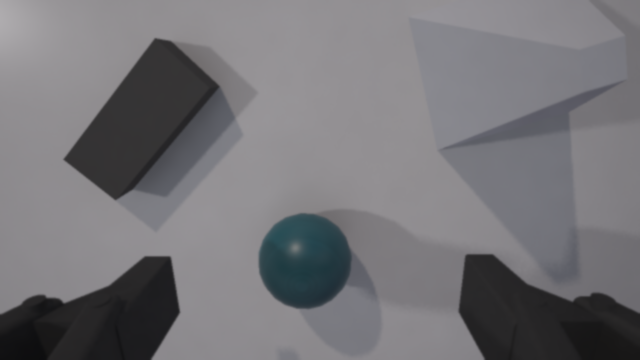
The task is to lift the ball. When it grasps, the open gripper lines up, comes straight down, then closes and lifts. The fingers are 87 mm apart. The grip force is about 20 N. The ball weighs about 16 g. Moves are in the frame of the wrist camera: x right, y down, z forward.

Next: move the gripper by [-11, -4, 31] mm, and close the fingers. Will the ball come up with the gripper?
Yes
